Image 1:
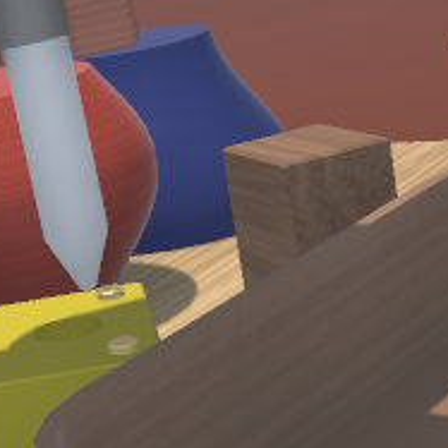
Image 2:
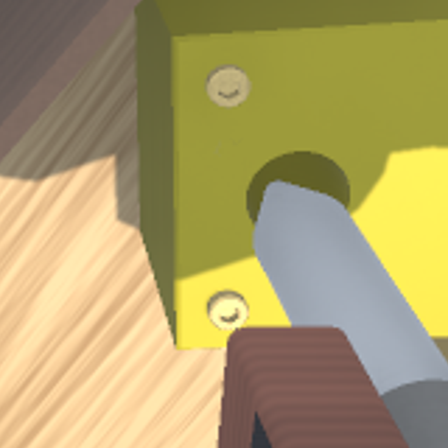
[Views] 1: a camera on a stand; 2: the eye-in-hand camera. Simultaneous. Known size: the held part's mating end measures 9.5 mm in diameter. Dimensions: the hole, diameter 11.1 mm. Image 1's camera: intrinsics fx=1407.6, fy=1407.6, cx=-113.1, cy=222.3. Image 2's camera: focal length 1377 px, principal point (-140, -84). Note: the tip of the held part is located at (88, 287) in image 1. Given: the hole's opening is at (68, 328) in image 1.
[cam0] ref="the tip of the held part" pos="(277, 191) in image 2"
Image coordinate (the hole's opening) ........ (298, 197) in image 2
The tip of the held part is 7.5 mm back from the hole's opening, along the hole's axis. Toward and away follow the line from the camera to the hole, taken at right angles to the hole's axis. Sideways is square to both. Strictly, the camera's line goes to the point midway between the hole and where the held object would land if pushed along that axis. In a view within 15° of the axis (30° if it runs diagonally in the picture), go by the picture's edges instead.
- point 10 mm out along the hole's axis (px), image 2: (324, 247)
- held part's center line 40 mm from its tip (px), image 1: (30, 25)

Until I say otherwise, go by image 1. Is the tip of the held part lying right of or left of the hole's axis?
right

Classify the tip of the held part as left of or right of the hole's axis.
right
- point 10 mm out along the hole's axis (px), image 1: (56, 267)
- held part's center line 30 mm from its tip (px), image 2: (385, 377)
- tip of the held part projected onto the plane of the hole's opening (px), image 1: (96, 334)

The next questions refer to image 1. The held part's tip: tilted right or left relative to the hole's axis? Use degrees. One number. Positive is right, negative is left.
2

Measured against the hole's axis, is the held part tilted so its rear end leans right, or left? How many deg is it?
left, 2°
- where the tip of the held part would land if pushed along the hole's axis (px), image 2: (259, 156)

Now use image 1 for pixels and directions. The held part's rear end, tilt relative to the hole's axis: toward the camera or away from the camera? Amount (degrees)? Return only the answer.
0°

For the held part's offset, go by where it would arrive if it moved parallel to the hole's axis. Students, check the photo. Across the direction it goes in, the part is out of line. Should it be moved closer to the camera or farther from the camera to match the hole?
Farther

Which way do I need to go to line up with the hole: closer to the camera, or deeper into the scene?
Deeper into the scene.

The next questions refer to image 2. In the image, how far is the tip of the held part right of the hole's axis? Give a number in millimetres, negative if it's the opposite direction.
-1.6

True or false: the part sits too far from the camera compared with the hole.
False

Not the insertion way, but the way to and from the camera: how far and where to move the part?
6.5 mm farther from the camera

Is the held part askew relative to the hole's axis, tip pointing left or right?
left

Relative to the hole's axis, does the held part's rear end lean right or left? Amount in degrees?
right, 2°
